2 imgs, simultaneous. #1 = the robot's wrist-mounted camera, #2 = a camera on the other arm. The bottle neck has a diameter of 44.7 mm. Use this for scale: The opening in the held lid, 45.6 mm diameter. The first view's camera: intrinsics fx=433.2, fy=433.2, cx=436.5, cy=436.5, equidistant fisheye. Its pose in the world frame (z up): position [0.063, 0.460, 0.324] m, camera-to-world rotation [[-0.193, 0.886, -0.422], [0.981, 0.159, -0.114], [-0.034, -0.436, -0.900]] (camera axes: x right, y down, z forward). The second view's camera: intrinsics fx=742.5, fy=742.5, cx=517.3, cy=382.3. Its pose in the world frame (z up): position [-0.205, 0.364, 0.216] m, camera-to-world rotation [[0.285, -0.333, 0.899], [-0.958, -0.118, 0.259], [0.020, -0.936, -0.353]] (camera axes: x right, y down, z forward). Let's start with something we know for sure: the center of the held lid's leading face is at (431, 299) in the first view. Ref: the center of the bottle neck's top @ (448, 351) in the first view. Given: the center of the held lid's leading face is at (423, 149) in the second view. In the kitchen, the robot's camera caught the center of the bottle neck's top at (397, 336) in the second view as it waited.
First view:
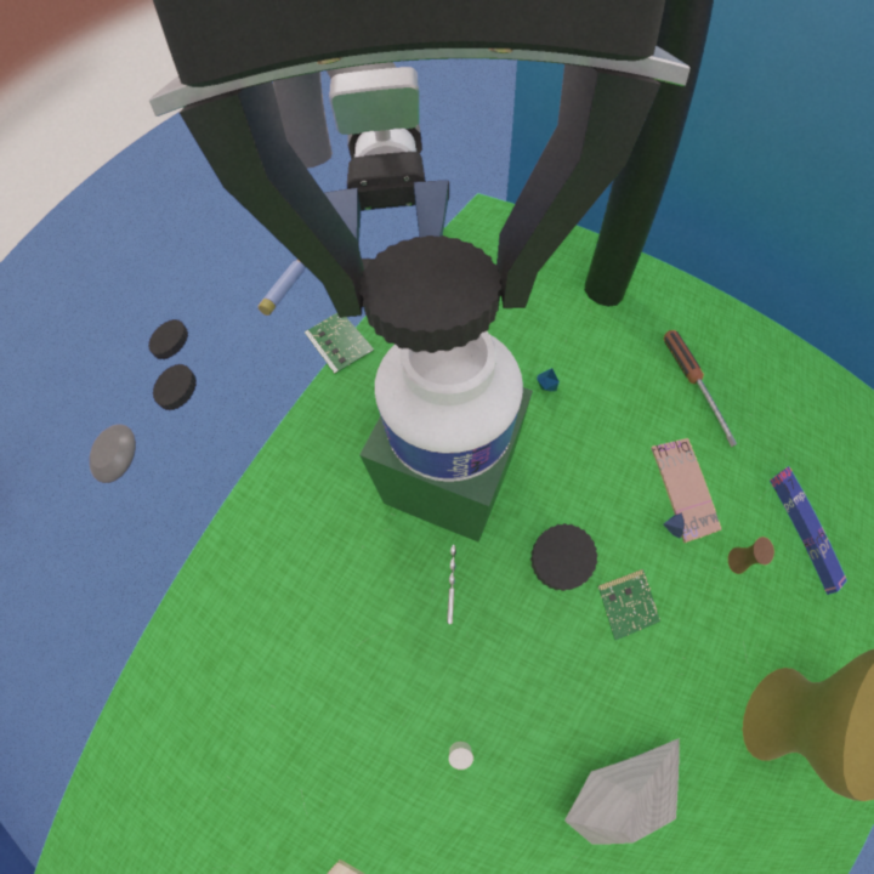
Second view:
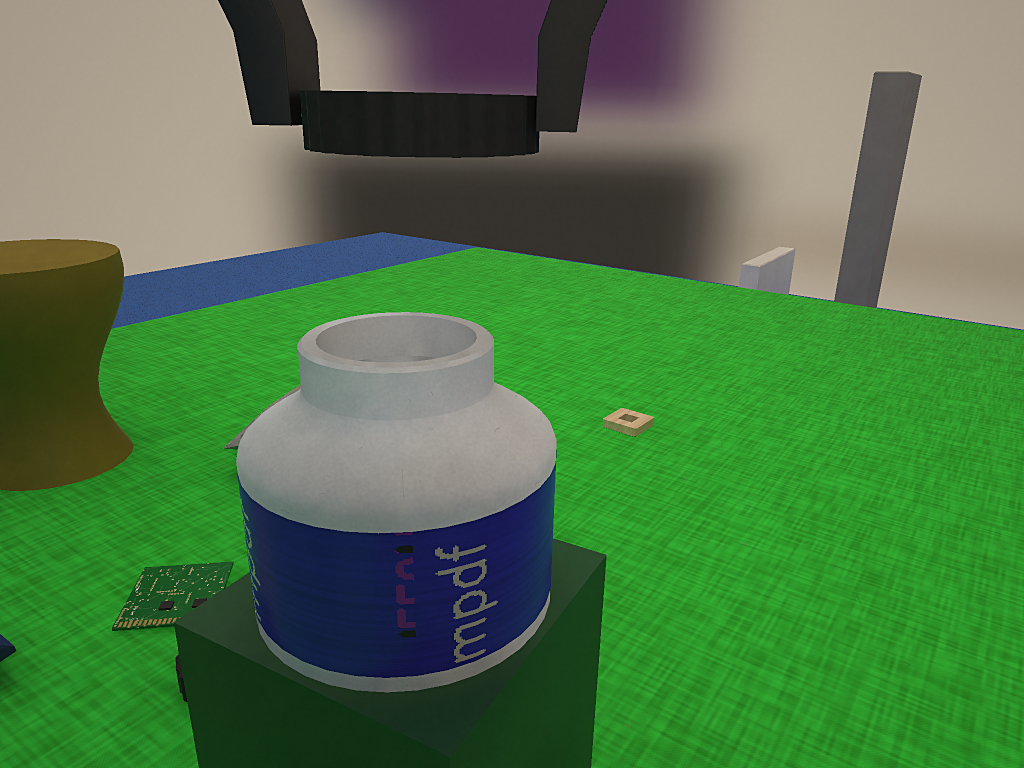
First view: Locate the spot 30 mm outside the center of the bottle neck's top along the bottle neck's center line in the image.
(447, 306)
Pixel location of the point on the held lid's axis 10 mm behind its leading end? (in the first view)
(430, 280)
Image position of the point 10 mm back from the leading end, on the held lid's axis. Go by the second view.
(422, 100)
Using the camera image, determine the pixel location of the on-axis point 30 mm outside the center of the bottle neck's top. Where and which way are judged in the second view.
(392, 204)
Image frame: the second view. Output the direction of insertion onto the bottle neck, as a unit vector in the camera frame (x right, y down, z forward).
[-0.02, 0.94, 0.35]
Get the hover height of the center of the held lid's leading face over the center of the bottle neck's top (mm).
41.1 mm
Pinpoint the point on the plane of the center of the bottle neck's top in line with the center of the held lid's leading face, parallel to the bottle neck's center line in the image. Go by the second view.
(427, 329)
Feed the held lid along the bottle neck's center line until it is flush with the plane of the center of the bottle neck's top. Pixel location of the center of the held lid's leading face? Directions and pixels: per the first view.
(435, 363)
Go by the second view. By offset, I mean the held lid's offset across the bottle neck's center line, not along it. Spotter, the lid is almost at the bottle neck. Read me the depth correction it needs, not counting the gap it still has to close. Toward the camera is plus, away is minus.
+5.0 mm
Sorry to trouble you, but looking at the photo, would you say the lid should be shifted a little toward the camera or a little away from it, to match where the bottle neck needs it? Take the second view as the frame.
toward
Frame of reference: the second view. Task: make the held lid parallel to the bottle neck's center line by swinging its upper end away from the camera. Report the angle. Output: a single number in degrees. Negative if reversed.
0
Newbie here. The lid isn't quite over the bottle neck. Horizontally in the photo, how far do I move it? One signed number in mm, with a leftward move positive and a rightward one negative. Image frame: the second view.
+7.1 mm
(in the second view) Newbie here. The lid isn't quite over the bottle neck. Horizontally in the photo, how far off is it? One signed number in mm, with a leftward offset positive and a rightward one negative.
-7.1 mm
